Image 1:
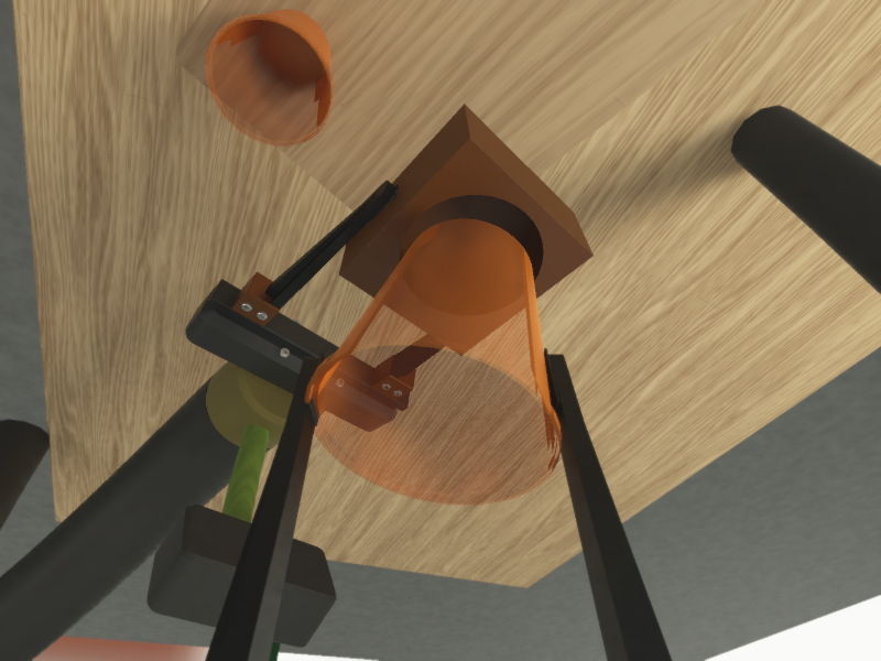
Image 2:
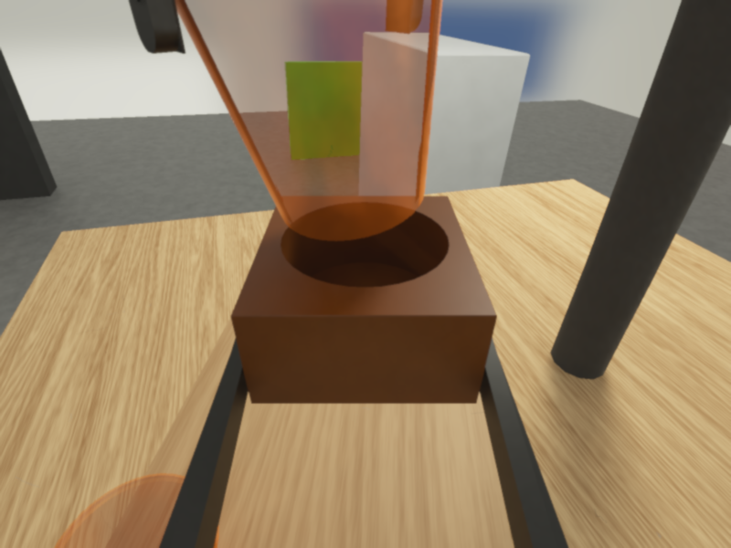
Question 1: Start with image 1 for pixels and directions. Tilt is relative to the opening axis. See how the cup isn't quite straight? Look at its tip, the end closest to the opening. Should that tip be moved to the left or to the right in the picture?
Left

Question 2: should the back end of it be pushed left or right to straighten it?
right

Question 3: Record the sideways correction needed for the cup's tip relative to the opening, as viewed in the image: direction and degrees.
Left, 12°

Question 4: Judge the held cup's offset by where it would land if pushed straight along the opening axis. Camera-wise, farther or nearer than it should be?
Nearer

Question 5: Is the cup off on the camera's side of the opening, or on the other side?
the camera's side

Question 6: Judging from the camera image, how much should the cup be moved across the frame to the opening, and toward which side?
2 mm toward the right

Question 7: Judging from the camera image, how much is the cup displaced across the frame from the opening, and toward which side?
2 mm toward the left
